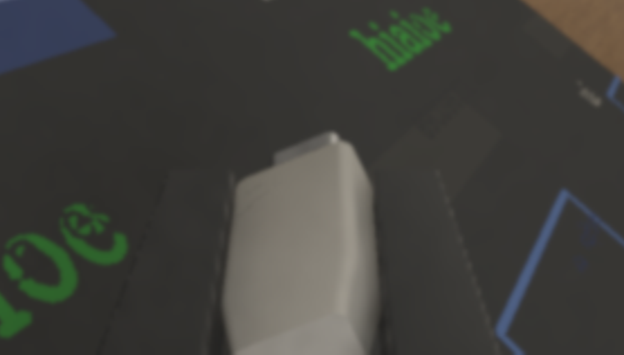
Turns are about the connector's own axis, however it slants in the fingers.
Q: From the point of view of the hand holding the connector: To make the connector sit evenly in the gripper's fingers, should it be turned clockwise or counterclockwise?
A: clockwise
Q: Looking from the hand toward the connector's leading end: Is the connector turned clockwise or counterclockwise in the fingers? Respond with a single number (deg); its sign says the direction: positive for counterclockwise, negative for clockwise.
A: 24
